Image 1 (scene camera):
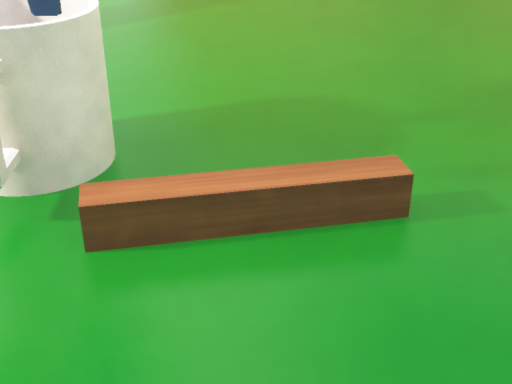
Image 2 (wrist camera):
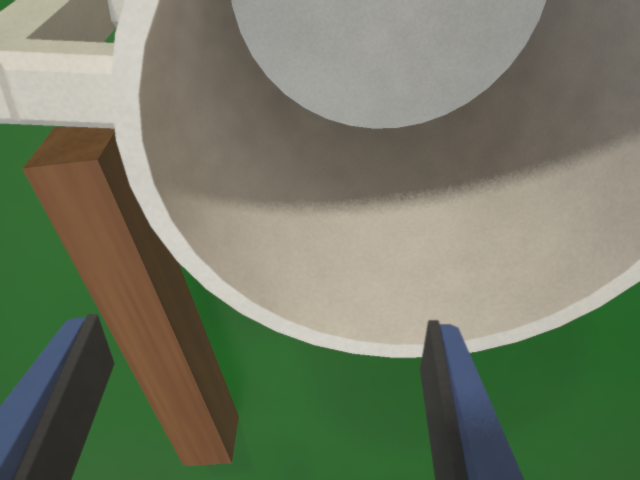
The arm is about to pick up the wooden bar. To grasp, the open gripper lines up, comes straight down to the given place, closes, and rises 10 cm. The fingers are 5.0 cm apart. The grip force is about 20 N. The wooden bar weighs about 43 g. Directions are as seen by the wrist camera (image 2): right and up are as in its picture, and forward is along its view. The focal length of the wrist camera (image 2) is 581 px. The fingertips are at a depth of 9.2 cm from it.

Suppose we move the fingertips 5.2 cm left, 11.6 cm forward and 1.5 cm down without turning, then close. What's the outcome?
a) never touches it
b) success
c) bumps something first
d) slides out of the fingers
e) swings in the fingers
b
